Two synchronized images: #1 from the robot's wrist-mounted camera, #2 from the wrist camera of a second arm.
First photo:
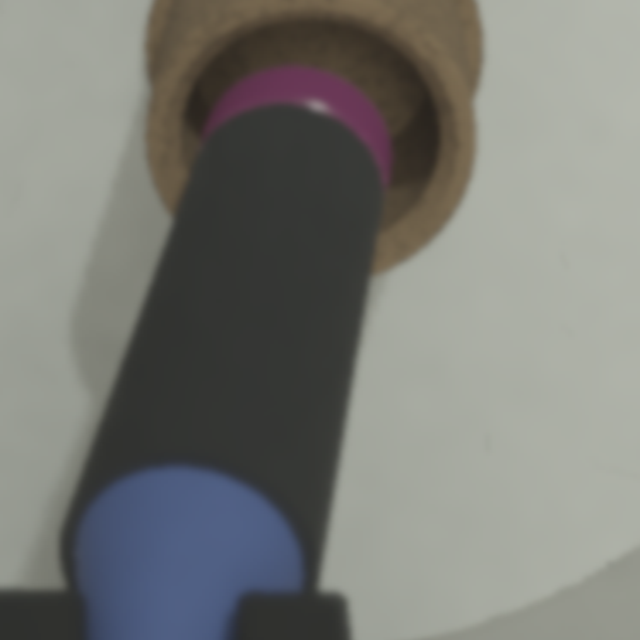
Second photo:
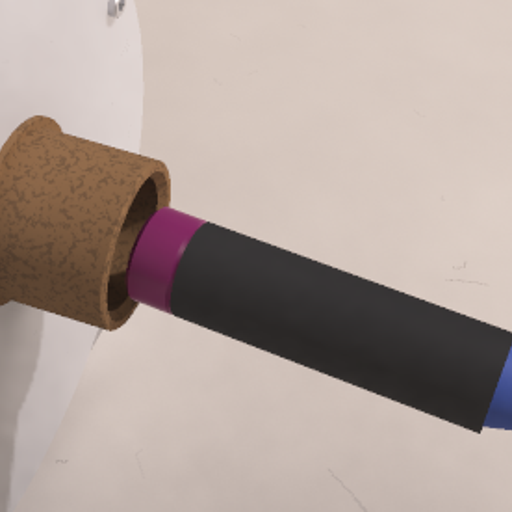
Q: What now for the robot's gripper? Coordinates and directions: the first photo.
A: Swing the gripped component's rear end 5.2° right, pivoting on its leading end. Then guide it straight in.
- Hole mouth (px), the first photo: (309, 144)
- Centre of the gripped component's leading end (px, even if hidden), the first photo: (298, 148)
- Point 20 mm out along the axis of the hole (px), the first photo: (306, 240)
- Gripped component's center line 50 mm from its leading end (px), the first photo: (224, 427)
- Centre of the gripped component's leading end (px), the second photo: (146, 251)
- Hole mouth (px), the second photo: (138, 246)
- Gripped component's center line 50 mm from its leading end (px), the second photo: (402, 347)
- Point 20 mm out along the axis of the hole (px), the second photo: (241, 277)
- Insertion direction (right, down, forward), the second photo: [-0.95, -0.28, 0.15]
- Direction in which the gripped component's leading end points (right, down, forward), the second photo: [-0.92, -0.33, 0.21]
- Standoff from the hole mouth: 2.0 mm
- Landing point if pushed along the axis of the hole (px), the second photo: (136, 248)
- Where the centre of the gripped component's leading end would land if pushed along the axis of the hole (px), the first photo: (298, 139)
